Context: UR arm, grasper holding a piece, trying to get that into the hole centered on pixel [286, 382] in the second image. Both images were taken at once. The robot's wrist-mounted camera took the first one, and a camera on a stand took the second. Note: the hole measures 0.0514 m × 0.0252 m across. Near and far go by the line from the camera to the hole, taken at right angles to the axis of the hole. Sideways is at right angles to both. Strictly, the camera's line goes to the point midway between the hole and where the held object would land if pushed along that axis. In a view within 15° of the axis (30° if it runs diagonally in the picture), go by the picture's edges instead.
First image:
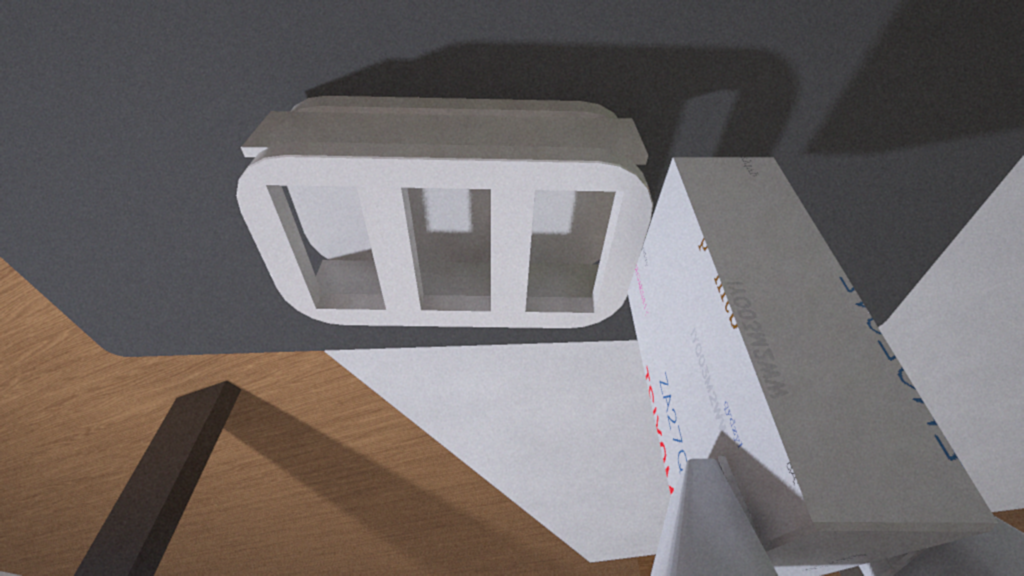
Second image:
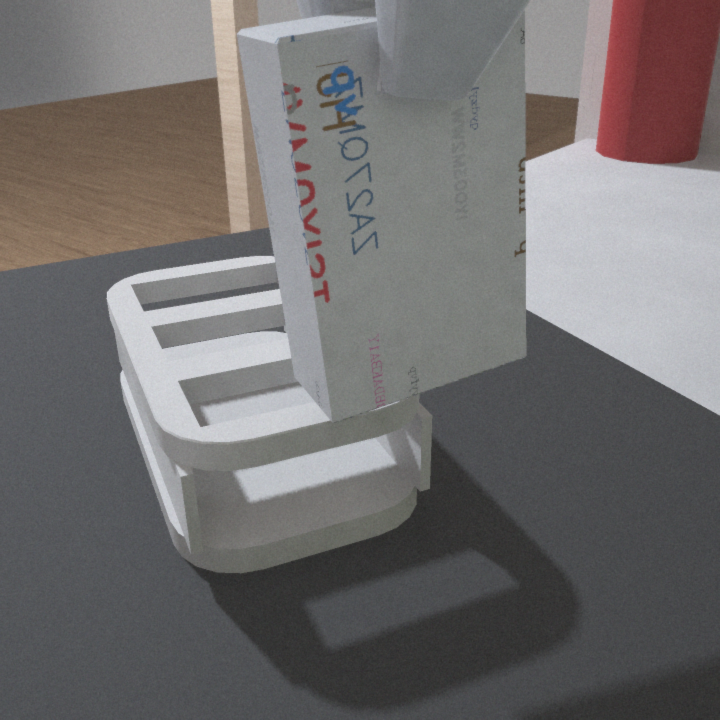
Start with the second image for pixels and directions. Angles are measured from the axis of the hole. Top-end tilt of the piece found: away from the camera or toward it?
The top end is tilted 2° toward the camera.

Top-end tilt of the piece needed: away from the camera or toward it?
The top end needs tilting 2° away from the camera.

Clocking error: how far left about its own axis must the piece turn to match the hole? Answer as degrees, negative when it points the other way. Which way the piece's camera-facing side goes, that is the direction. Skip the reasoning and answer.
1

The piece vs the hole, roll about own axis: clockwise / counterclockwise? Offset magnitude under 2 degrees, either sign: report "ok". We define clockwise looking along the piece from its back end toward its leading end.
ok

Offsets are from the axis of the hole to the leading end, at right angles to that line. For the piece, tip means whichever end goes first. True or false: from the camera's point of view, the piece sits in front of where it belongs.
True

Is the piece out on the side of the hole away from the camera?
No
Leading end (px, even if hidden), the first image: (688, 232)
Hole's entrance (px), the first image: (568, 259)
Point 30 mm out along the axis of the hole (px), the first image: (579, 331)
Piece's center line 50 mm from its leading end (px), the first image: (750, 406)
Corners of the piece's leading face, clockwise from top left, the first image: (674, 158), (767, 158), (698, 288), (630, 288)
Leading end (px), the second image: (409, 369)
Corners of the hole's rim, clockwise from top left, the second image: (177, 380), (357, 344), (396, 383), (200, 427)
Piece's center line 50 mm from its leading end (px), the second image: (391, 157)
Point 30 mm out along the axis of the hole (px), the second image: (279, 274)
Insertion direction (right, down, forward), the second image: [0.01, 0.89, 0.45]
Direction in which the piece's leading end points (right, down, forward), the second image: [0.10, 0.87, 0.49]
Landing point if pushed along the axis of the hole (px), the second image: (408, 416)
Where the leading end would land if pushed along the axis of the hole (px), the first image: (676, 205)

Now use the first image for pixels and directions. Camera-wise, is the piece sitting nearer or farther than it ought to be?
nearer

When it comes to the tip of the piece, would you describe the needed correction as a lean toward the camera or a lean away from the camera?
Away

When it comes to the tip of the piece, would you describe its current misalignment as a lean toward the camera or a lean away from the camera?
Toward
